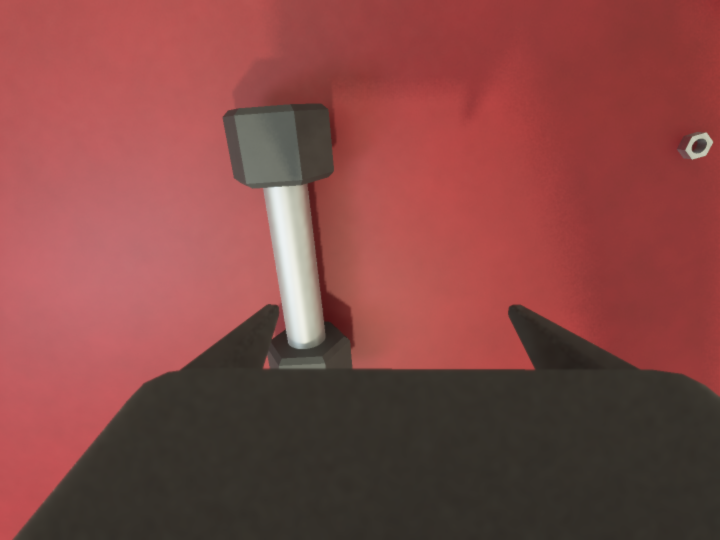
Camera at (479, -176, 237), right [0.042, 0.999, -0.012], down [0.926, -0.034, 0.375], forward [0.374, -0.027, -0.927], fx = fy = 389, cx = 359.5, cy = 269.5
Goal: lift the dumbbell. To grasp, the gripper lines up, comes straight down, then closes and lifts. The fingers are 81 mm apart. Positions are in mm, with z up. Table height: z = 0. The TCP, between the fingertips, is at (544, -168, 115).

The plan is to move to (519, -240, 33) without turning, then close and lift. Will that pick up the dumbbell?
No

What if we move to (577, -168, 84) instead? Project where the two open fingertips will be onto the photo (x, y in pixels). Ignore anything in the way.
(301, 343) and (478, 343)

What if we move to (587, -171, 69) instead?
(302, 343) and (462, 343)
